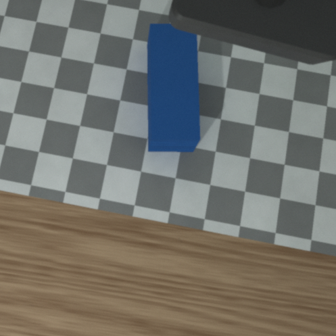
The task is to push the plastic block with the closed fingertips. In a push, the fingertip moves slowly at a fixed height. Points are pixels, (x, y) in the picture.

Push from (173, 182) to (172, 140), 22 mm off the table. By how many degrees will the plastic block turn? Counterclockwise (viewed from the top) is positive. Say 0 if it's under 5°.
0
